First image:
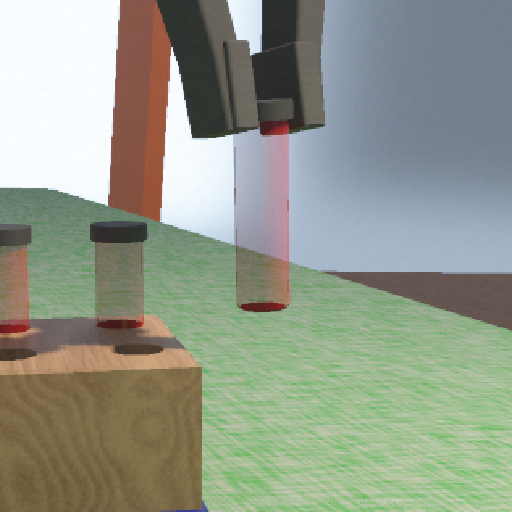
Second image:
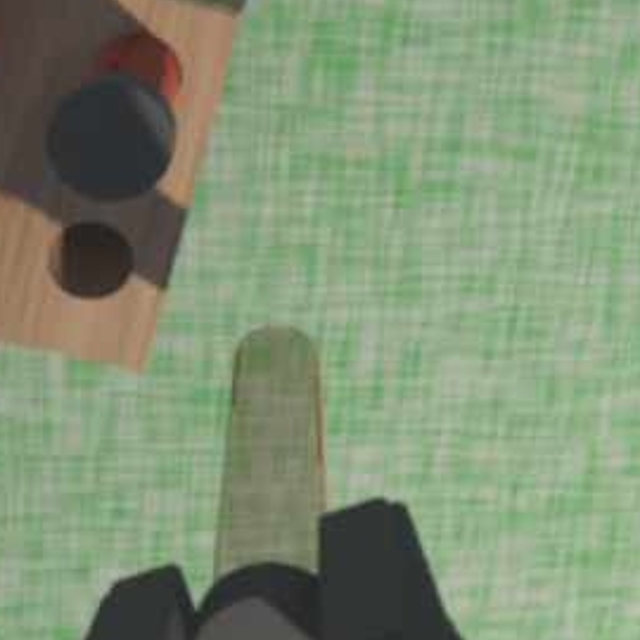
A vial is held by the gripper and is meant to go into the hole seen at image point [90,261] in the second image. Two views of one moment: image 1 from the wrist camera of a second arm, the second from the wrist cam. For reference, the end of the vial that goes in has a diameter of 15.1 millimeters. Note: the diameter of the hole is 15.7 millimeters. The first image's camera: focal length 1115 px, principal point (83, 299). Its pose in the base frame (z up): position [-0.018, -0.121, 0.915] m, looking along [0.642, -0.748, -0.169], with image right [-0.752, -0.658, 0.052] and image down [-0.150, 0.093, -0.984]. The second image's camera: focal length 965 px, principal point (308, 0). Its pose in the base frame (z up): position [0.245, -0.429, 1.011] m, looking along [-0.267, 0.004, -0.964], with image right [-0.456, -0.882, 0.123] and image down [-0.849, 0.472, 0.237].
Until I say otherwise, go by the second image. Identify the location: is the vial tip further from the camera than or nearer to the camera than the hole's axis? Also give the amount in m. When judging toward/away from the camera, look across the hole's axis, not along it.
0.0085 m further

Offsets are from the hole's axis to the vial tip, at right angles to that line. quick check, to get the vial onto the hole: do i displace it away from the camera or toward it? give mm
toward the camera, 8.5 mm

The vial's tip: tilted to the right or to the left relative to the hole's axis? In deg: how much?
2 deg right

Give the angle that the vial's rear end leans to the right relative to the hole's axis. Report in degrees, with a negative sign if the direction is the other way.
-2

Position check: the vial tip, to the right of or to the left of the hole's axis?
right

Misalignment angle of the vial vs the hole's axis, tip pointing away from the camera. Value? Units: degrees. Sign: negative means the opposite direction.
-1

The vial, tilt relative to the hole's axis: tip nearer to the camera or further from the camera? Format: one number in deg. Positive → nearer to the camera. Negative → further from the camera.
1

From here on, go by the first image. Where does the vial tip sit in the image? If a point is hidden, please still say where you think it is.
(263, 307)

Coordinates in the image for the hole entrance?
(136, 349)

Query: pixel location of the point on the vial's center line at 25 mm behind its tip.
(261, 220)

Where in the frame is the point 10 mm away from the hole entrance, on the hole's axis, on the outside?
(136, 315)

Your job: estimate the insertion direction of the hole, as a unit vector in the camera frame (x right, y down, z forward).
[0.02, 0.98, 0.18]

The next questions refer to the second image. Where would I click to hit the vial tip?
(276, 360)

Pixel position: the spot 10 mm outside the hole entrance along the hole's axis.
(80, 289)

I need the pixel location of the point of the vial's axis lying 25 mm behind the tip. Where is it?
(274, 459)

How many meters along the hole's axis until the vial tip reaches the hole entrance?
0.0119 m

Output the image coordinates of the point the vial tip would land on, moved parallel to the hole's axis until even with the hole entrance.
(275, 323)

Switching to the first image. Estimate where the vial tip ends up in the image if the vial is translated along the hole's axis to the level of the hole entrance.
(262, 347)
